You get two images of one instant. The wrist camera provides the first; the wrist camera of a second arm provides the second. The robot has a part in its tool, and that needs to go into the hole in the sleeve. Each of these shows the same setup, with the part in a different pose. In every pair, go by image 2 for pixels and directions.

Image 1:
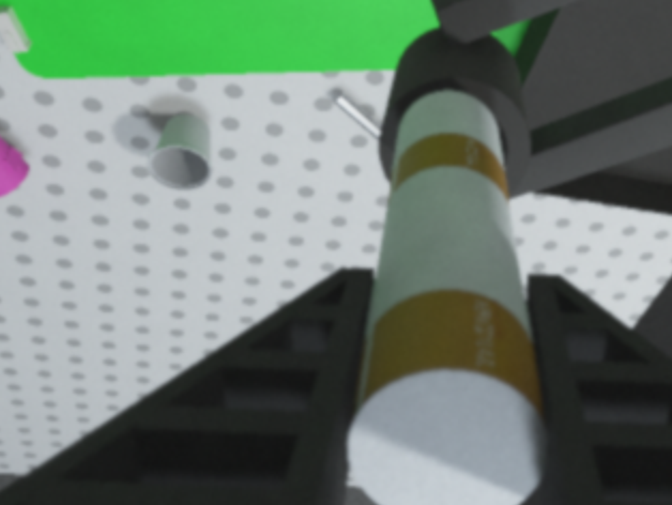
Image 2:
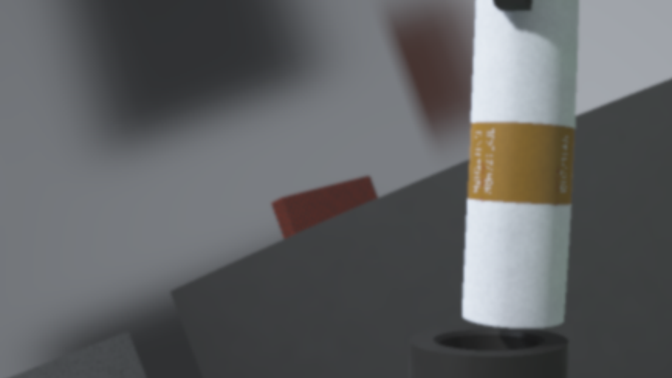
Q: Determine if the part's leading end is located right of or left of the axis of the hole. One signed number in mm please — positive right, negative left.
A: 4.8
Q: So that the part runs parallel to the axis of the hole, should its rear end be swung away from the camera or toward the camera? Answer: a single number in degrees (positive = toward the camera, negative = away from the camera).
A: -2.0
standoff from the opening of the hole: 4.6 mm

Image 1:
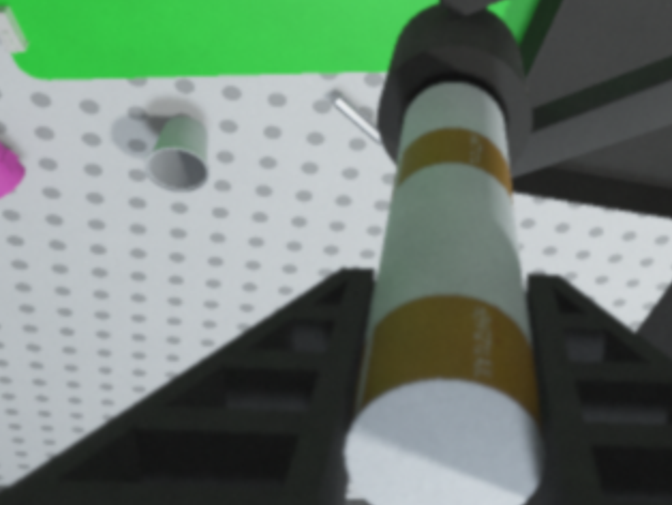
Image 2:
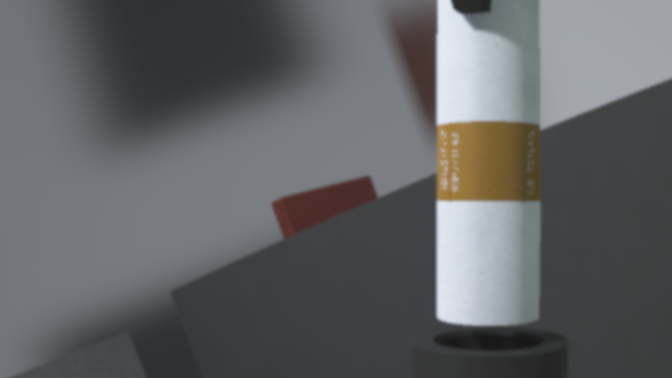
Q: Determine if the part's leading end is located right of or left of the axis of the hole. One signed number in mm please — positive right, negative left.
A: -0.2
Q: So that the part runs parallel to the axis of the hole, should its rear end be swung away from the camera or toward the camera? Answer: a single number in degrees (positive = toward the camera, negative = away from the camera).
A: -0.2
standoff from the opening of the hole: 4.6 mm

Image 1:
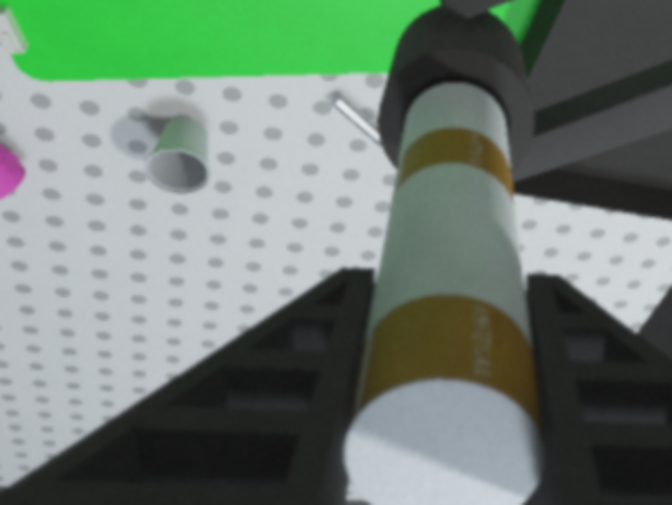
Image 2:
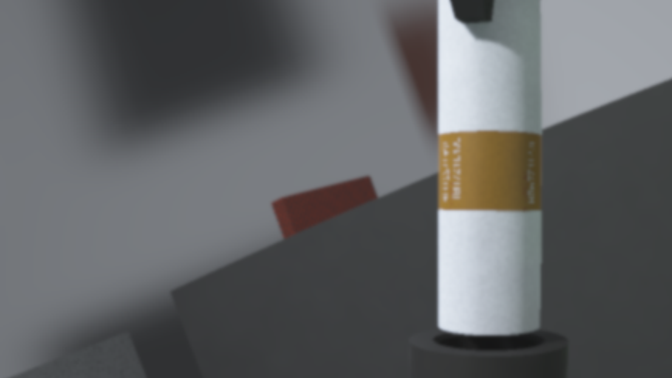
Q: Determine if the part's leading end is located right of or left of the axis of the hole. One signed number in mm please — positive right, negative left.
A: 0.0
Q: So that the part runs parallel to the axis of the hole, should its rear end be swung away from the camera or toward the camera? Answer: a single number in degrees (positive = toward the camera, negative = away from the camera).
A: 0.0
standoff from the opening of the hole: 2.8 mm
